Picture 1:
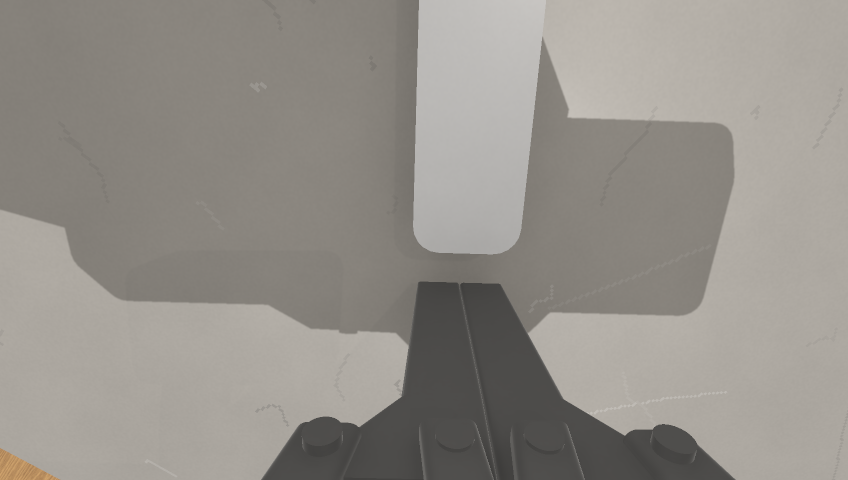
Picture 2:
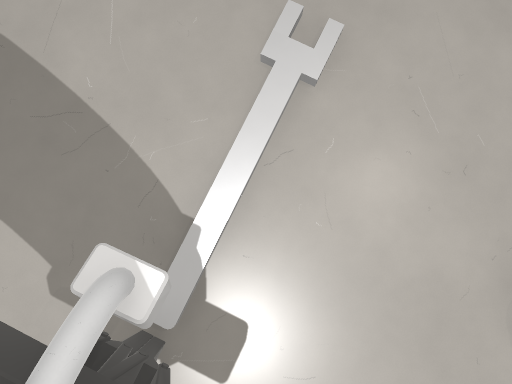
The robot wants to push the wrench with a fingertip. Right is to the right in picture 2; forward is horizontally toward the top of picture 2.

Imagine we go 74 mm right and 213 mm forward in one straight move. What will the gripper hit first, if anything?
The wrench
